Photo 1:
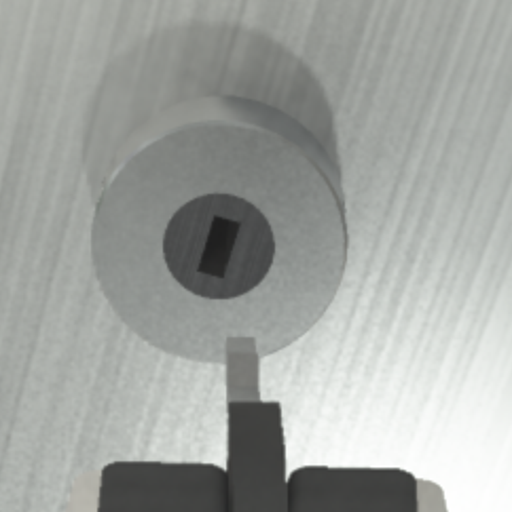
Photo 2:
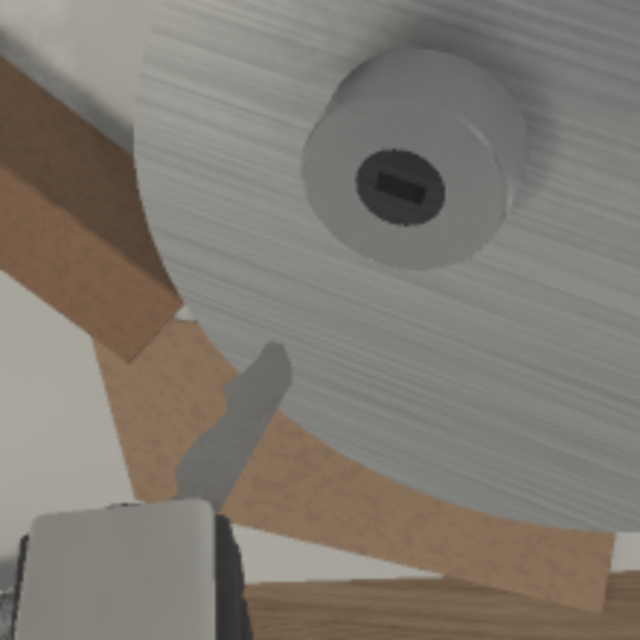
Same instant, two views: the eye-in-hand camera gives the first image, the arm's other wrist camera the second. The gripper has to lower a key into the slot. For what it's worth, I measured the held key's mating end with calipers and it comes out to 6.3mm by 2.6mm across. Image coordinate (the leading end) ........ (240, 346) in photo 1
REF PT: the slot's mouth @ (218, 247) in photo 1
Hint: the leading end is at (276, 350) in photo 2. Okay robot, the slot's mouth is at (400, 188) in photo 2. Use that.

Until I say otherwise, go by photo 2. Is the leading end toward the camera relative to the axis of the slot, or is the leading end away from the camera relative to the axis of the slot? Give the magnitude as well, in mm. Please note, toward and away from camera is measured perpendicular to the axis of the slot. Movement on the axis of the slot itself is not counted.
Toward, 1.4 mm
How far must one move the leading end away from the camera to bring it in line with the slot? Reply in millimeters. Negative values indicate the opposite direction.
1.4
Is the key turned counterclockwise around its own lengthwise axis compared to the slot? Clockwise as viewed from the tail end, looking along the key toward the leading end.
Yes
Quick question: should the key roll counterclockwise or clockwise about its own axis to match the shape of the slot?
Clockwise
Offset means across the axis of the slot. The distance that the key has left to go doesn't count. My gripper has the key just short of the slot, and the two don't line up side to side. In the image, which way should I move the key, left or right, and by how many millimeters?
Right, 4.0 mm
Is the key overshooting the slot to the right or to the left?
left
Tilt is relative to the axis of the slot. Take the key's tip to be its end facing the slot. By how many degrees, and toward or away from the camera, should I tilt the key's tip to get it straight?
3 degrees, toward the camera.
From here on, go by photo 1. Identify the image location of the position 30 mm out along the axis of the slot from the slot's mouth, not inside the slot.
(209, 350)
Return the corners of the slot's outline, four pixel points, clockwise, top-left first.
(214, 214), (241, 222), (223, 278), (196, 271)
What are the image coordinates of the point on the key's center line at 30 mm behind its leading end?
(250, 496)
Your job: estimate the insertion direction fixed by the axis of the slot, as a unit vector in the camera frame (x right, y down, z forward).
[0.05, -0.43, 0.90]
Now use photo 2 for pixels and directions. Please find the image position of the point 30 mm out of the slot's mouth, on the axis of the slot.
(321, 337)
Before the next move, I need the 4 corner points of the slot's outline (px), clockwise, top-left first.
(378, 171), (427, 187), (421, 205), (373, 189)
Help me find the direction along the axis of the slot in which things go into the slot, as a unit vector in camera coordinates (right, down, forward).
[0.44, -0.74, 0.51]
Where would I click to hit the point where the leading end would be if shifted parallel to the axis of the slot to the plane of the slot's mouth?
(377, 167)
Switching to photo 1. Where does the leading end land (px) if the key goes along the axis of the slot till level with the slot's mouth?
(246, 221)
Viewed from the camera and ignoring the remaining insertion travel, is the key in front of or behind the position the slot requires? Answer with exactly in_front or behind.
in_front
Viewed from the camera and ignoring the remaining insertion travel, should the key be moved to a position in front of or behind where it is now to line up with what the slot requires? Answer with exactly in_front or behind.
behind
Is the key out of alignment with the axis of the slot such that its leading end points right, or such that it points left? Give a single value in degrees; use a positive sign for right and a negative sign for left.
-3
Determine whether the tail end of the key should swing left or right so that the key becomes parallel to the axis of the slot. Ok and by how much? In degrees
Left, 3°
